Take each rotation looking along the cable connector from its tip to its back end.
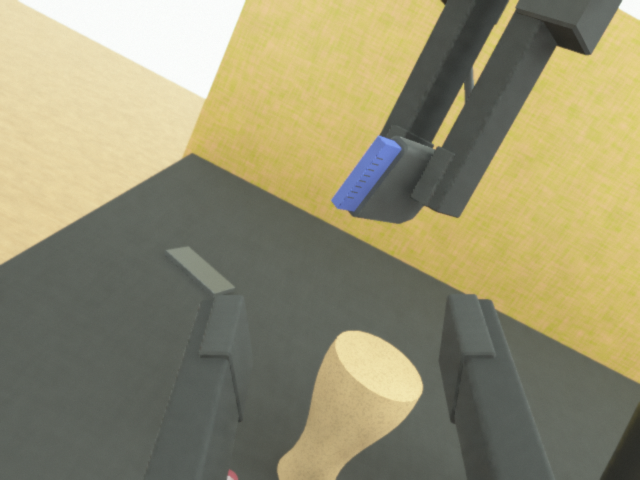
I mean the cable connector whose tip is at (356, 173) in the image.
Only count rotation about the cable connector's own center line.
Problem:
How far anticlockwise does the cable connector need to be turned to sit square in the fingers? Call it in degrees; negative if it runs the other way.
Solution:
15
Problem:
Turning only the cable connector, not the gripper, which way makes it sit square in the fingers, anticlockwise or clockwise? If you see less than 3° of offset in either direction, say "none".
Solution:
Anticlockwise
